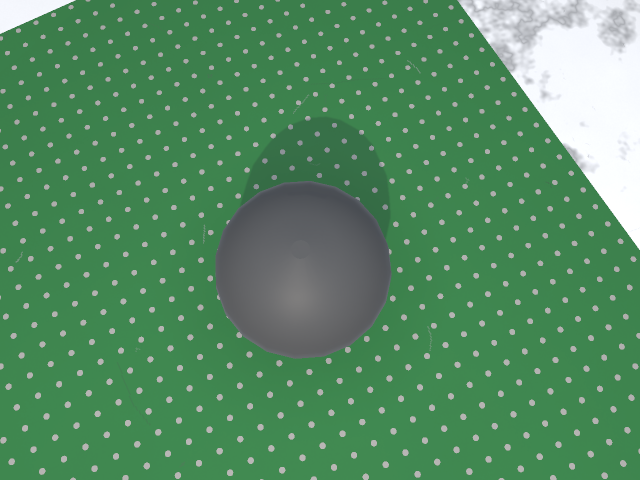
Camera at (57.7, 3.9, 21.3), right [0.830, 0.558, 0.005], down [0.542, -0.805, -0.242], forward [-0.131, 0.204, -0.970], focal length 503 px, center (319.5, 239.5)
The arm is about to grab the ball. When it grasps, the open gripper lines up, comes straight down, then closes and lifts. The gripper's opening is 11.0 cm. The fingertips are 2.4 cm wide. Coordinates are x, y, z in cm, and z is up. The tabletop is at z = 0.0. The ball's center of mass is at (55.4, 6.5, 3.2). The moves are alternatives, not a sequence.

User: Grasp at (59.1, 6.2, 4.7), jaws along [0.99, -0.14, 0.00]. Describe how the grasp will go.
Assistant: A finger hits the ball on the way in.

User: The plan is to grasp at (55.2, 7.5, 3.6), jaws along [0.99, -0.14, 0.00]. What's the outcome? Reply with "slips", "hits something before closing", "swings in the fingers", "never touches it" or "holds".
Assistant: holds
